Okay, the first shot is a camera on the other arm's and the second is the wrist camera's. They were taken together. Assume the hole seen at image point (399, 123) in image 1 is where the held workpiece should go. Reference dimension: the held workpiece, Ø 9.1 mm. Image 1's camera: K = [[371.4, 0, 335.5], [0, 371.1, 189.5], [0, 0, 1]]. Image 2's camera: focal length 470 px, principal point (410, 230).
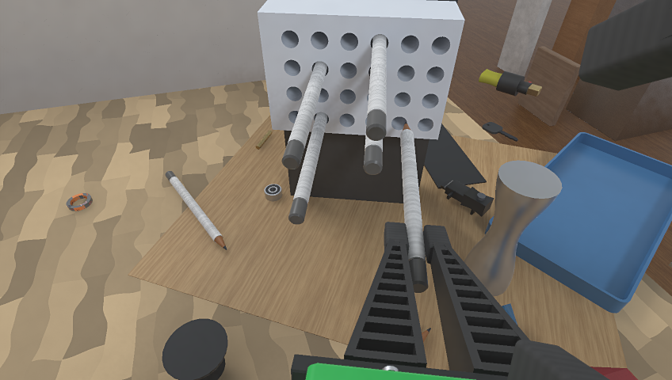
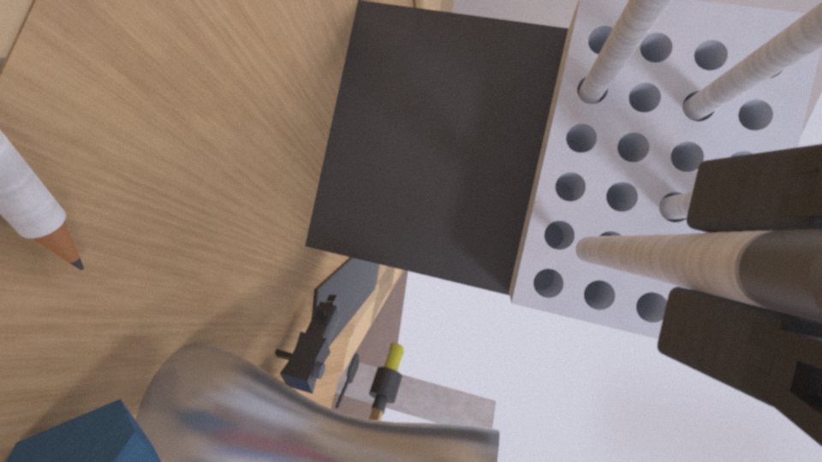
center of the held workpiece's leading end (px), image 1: (405, 122)
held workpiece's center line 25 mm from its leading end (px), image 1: (407, 141)
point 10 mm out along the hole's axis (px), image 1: (399, 130)
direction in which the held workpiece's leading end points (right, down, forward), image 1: [0.10, -0.66, 0.74]
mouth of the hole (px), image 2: (559, 235)
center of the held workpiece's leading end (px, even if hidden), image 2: (580, 248)
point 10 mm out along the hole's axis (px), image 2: (562, 234)
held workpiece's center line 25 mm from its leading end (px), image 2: (594, 250)
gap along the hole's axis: 10 mm
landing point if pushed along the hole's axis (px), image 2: (576, 248)
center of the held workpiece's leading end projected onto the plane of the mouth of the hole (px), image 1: (405, 115)
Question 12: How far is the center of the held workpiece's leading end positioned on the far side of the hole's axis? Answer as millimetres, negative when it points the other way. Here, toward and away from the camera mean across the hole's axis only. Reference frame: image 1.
-7
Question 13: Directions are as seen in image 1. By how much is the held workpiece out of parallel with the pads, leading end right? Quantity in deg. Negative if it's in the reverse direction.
0
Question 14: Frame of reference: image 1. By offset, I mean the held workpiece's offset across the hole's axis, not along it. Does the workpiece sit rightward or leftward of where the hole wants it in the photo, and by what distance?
Rightward, 5 mm
